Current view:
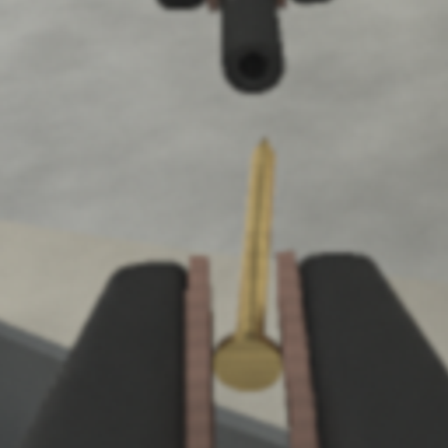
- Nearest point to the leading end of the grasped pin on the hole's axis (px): x=258, y=128
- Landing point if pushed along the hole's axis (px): x=259, y=77
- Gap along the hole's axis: 12.0 mm
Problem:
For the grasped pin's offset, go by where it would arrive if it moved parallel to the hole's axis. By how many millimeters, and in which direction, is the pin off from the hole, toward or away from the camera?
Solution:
1.1 mm away from the camera
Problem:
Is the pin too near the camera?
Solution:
No
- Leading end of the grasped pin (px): x=265, y=138
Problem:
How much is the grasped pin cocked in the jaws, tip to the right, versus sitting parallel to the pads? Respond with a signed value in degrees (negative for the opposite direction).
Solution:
5
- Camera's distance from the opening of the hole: 12.1 cm
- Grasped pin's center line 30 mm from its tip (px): x=248, y=355
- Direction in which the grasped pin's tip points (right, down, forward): [0.04, -0.42, 0.91]
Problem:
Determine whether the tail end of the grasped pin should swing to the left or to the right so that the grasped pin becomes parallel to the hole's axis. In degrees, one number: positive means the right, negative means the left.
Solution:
5
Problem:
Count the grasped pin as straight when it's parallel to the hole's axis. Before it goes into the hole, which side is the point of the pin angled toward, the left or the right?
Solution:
It's angled toward the right.
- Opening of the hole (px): x=253, y=68
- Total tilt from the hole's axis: 5 degrees
